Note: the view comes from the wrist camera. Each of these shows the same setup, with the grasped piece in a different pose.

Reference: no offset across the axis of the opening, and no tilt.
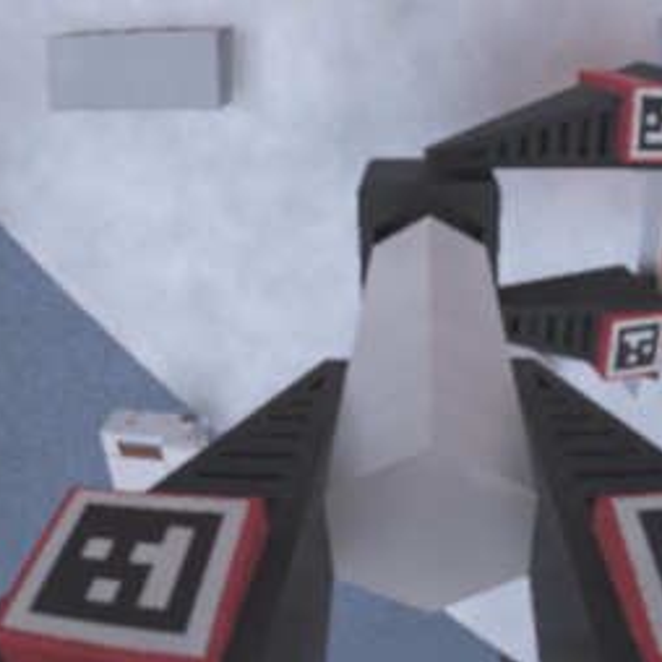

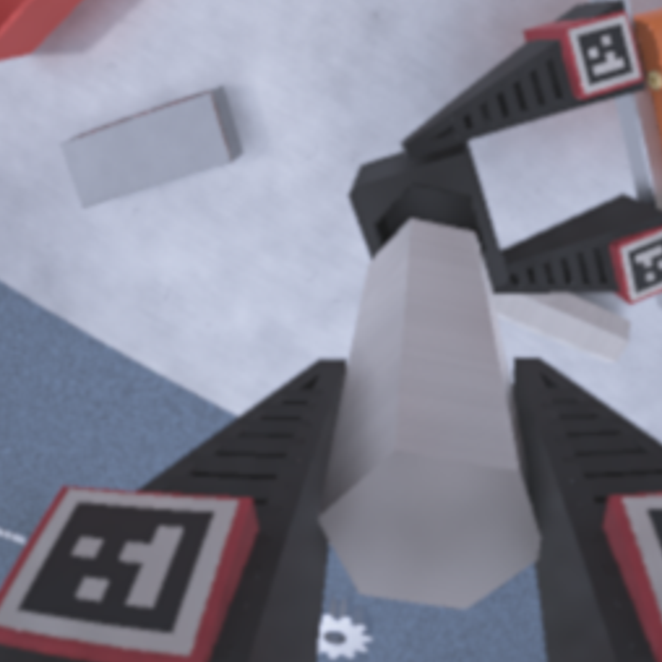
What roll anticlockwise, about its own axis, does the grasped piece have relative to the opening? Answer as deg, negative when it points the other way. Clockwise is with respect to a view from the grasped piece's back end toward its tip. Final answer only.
0.0
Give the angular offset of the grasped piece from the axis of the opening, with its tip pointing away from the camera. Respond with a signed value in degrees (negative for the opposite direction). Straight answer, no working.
0.0
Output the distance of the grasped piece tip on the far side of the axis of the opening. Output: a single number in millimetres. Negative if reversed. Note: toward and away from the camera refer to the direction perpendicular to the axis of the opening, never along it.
0
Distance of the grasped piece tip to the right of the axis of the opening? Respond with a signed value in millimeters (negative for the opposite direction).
0
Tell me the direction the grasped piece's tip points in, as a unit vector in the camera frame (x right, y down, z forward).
[-0.01, -0.43, 0.90]

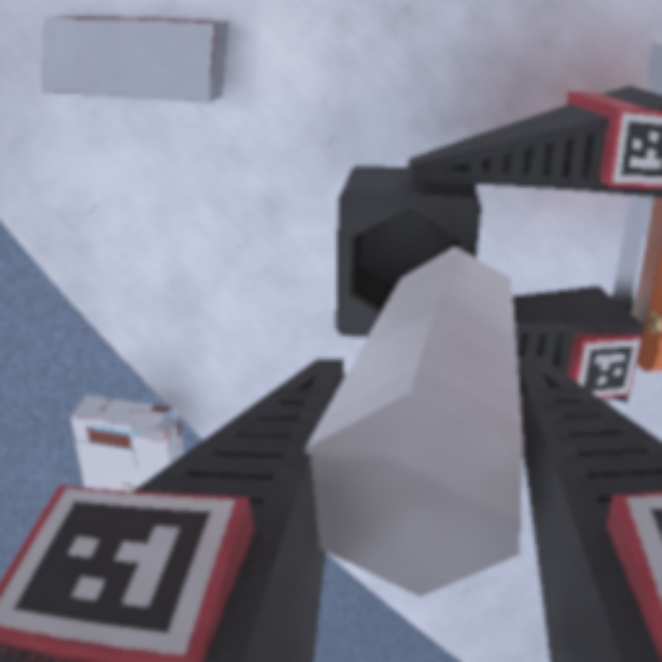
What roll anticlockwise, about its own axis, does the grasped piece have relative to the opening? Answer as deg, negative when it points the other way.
6.1
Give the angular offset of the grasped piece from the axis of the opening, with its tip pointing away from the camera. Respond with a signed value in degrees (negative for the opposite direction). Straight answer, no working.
8.7
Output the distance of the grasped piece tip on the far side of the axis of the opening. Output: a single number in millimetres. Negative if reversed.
4
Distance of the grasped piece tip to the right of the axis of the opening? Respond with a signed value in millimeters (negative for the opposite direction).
10
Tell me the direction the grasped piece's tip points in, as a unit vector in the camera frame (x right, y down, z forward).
[0.08, -0.28, 0.96]

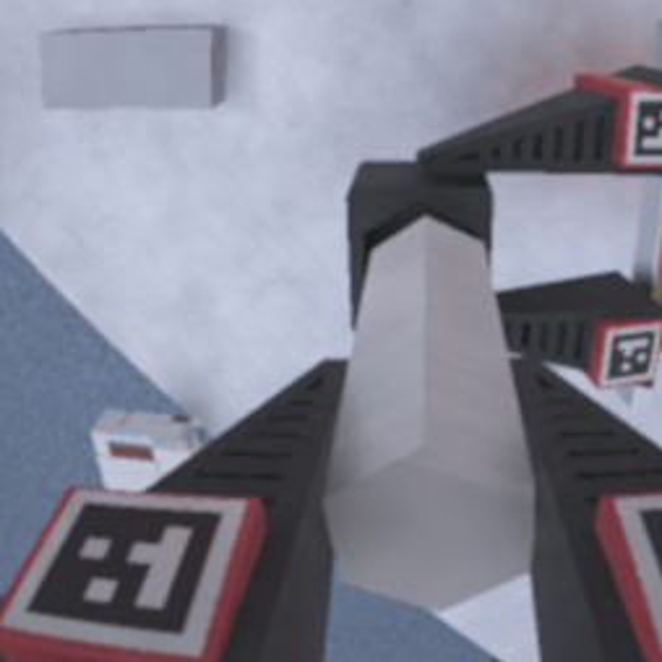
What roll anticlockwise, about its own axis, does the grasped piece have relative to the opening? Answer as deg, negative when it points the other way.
4.6
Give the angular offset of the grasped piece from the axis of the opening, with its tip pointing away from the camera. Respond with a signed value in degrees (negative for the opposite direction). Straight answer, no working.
0.0
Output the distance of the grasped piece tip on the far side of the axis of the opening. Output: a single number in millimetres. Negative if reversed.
0
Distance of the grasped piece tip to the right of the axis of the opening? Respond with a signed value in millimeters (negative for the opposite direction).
2
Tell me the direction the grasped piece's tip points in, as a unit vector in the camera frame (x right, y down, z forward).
[-0.01, -0.43, 0.90]

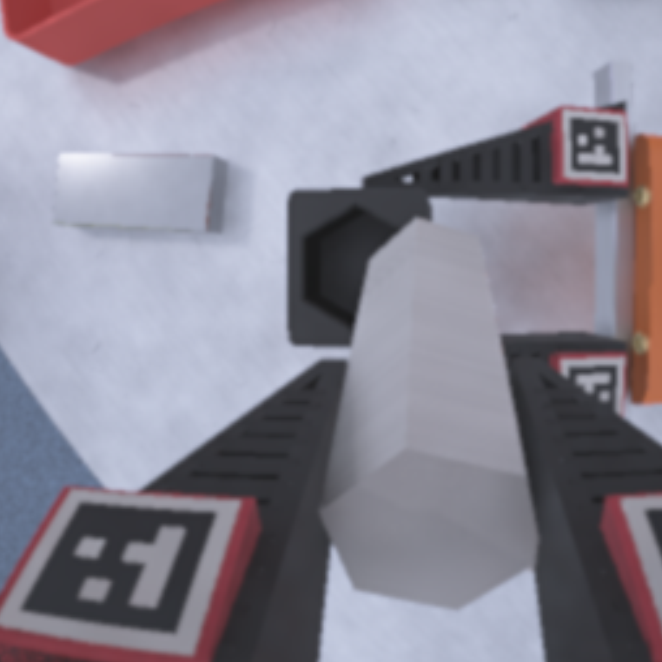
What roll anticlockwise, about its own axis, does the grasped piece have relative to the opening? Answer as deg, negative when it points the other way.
12.7
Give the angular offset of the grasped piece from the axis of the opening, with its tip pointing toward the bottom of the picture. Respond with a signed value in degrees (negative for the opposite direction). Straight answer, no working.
-21.3
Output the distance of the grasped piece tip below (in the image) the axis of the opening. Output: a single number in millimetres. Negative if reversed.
2
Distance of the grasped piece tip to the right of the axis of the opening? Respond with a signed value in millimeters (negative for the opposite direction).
15
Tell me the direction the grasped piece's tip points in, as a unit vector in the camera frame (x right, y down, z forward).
[-0.01, -0.43, 0.90]

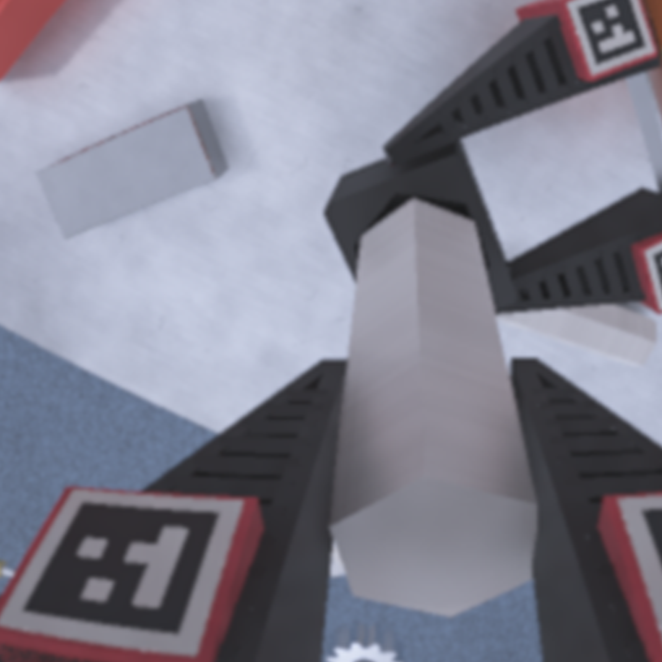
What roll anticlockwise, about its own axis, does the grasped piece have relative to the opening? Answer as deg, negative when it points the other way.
-14.5
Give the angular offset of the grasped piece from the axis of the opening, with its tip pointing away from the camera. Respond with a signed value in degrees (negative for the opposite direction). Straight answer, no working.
-5.3
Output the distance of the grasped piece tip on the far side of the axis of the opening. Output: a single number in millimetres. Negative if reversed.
0
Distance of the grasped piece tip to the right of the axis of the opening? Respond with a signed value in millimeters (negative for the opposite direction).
0
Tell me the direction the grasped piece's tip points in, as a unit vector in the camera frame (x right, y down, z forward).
[-0.05, -0.51, 0.86]

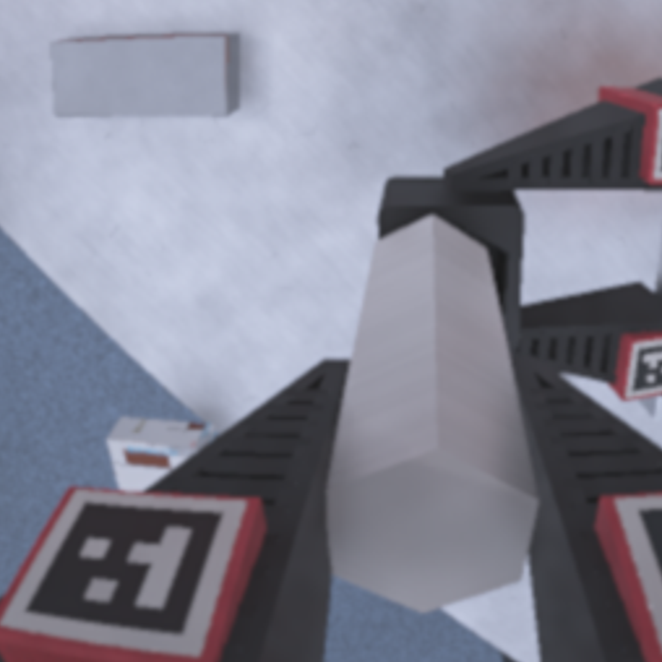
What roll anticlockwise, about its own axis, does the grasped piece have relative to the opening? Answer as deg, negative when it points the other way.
-4.0
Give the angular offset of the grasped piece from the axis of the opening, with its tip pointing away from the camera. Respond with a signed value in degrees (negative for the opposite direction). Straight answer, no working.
0.0
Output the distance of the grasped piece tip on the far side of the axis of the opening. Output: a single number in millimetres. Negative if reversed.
-4
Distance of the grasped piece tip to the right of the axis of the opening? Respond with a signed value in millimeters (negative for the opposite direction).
-4
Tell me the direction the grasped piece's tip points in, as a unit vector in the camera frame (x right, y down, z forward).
[-0.01, -0.43, 0.90]
